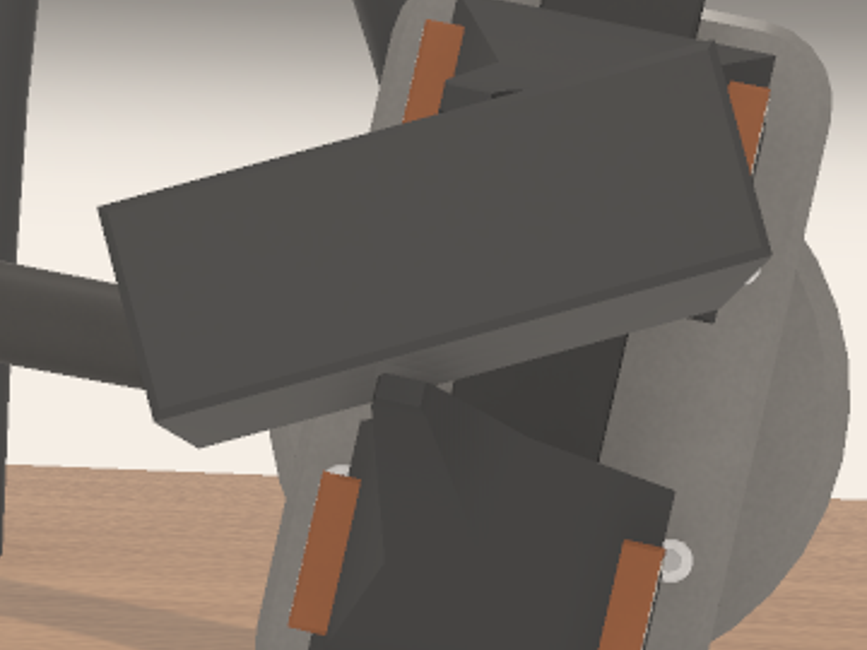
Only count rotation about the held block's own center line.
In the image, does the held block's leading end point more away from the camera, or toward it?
toward

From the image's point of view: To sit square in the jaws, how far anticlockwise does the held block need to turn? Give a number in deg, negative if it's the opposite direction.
-27.8

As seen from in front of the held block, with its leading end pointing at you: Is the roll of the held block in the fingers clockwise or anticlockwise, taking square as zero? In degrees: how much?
27.8 degrees anticlockwise

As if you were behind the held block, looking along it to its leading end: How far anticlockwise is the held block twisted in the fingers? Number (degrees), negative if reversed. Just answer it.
-27.8
